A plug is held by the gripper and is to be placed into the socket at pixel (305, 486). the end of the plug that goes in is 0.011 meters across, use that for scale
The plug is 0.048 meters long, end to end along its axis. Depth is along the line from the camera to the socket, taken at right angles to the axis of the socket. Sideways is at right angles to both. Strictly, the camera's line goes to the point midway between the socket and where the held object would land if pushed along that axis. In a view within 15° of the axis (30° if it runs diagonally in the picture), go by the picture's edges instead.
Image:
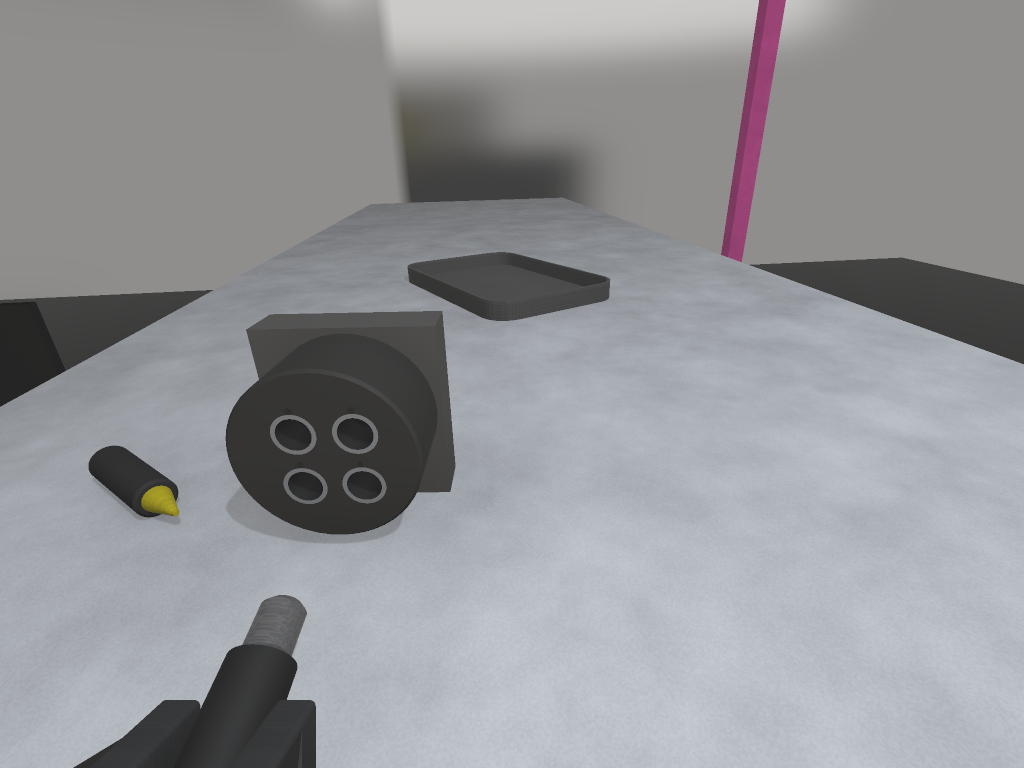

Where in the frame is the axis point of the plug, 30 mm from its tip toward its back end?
(227, 747)
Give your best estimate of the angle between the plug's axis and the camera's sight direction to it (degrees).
61°
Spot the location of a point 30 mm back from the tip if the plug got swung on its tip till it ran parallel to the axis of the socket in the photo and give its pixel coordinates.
(218, 734)
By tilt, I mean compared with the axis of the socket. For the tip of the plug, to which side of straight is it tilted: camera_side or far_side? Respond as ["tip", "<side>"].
["tip", "camera_side"]
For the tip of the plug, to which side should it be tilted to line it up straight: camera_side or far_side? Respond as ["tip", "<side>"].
["tip", "far_side"]
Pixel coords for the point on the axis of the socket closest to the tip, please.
(234, 597)
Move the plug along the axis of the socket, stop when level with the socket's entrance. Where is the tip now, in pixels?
(344, 491)
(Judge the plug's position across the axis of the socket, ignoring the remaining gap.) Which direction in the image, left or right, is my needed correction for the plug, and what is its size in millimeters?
Left, 11.5 mm
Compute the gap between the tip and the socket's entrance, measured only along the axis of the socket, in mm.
44.7 mm
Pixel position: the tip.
(286, 604)
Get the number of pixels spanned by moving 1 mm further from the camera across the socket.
2.4
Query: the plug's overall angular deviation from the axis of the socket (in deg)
9°
